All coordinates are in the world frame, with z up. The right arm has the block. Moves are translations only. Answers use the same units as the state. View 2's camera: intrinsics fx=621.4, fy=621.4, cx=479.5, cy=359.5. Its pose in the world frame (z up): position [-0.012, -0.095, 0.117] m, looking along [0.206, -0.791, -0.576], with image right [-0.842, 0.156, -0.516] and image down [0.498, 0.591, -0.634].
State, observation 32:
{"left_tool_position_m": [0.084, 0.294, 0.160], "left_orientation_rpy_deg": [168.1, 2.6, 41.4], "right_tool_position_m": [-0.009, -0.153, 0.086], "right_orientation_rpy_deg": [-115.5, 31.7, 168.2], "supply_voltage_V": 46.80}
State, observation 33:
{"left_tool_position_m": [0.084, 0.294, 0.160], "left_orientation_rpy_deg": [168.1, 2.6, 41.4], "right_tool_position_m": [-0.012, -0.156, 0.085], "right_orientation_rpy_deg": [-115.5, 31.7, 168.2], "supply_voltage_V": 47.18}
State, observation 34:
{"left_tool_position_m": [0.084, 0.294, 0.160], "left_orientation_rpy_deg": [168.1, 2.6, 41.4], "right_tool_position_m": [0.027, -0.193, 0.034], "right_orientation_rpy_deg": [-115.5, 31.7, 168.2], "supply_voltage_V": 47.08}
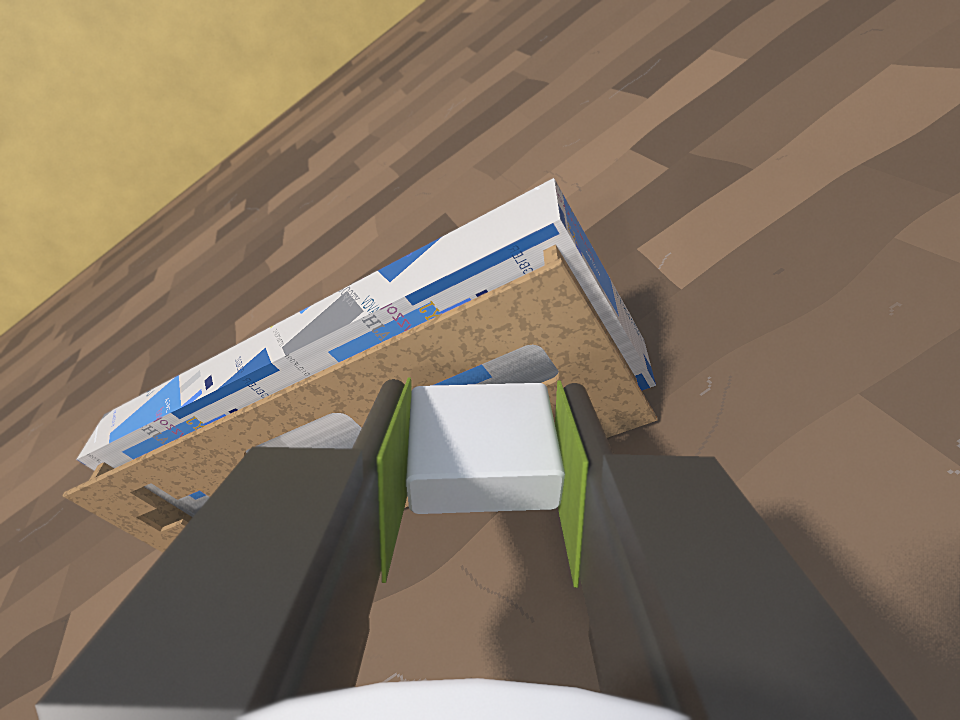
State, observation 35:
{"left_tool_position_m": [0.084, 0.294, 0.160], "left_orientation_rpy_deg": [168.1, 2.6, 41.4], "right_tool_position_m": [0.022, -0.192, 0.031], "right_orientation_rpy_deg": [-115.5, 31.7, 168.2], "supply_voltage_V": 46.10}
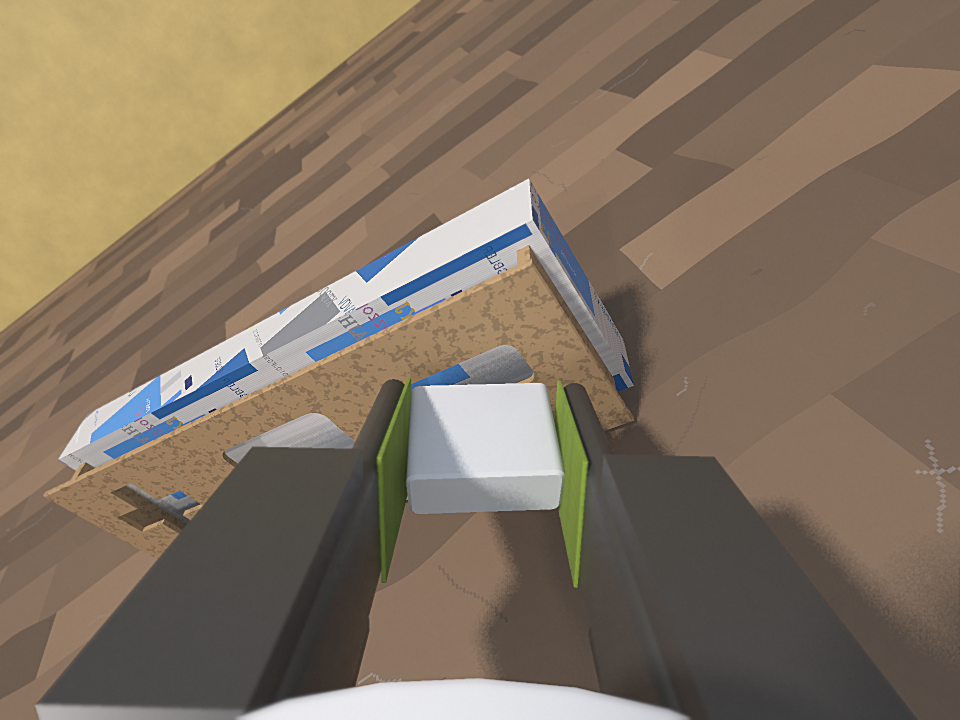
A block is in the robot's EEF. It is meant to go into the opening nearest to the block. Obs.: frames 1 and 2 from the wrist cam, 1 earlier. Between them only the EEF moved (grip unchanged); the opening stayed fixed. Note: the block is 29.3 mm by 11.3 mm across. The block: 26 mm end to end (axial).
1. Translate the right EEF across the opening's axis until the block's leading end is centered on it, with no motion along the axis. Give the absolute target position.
[0.026, -0.193, 0.031]

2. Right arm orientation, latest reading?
[-115.5, 31.7, 168.2]
